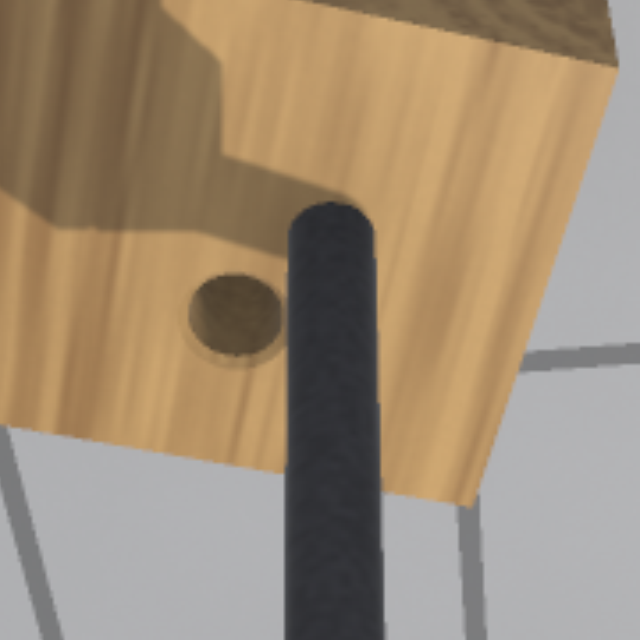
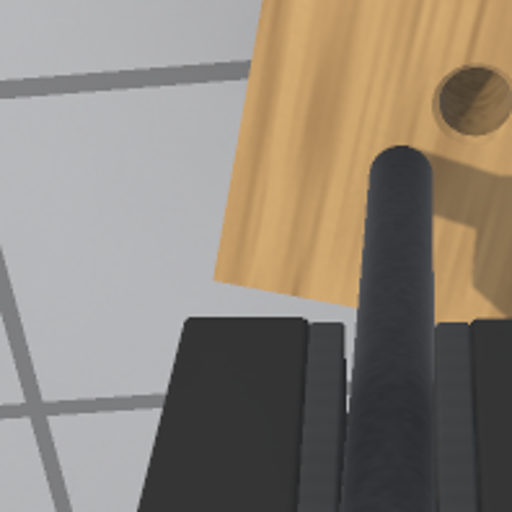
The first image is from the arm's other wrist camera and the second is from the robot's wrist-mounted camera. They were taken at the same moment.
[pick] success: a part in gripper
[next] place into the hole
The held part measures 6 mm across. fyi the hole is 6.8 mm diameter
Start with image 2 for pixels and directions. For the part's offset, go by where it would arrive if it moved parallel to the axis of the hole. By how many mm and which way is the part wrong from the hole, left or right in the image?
7.1 mm left
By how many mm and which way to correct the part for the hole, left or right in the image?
7.1 mm right
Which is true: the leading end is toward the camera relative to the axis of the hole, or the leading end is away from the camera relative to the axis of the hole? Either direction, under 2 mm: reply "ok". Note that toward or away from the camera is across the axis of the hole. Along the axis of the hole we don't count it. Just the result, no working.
away
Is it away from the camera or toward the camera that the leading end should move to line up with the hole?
toward
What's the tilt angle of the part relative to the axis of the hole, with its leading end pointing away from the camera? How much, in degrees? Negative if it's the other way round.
8
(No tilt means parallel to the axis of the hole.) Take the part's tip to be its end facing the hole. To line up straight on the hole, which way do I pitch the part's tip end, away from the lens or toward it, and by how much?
Toward the lens, 8°
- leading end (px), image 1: (331, 238)
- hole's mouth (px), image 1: (235, 321)
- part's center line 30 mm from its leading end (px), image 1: (334, 570)
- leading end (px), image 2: (401, 176)
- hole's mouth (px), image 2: (476, 105)
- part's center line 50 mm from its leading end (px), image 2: (390, 431)
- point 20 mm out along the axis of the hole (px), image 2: (483, 214)
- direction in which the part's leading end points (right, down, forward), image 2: [0.01, -0.50, 0.87]
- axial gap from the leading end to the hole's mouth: 0.6 mm
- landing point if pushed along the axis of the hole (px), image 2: (401, 173)
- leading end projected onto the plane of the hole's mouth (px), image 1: (331, 233)
